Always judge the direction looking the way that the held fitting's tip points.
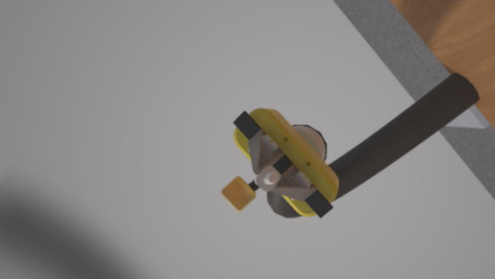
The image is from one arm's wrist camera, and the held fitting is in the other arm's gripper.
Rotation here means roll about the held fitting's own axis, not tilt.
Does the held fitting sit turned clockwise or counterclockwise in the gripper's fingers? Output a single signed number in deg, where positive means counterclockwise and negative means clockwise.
-8
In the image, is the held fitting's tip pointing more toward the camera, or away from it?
Toward
